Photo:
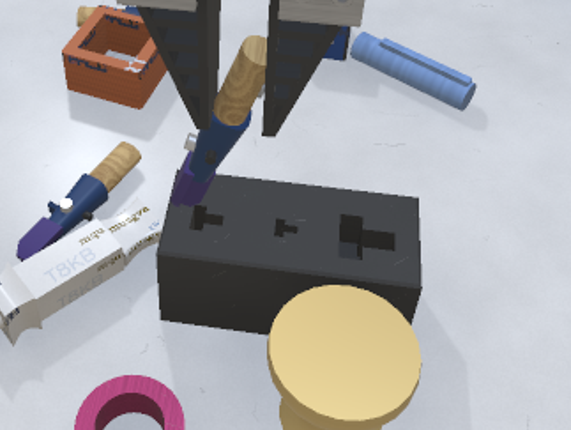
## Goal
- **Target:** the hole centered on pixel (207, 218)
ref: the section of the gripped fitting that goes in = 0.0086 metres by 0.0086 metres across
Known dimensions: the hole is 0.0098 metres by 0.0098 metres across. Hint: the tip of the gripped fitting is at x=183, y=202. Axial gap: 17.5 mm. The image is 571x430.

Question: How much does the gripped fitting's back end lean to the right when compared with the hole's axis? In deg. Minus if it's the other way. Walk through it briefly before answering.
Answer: Leading end at x=183, y=202
50 mm back along its center line: x=243, y=83
If it were straight, that would be at x=179, y=71
The difference has a component of 64.1 px to the right
At about 4.02 px/mm, that's 64.1 / 4.02 = 15.9 mm
Its back end leans asin(15.9 / 50) = 19° that way, so its leading end points to the left
=> +19

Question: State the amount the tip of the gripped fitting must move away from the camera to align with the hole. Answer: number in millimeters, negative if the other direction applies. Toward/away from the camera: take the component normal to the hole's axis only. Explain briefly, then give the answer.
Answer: Leading end at x=183, y=202, hole at x=207, y=218
Gap along the axis ≈ 17.5 mm
Pushed straight in, it lands at x=184, y=239
Its miss has a component of 20.9 px nearer to the camera
Scale that way ≈ 2.59 px/mm
Offset = 20.9 / 2.59 = 8.1 mm
=> +8.1

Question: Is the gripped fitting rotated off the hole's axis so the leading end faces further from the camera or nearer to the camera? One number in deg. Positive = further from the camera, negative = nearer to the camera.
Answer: +2

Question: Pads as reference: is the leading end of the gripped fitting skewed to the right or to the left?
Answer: Left

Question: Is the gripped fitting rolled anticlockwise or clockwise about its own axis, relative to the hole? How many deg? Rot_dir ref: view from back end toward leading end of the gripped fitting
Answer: 0°

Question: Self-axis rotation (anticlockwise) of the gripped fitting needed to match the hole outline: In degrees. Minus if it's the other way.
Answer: 0
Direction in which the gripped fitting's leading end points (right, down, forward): [-0.32, 0.68, 0.67]
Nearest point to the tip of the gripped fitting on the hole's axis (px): x=207, y=180
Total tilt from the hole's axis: 19°
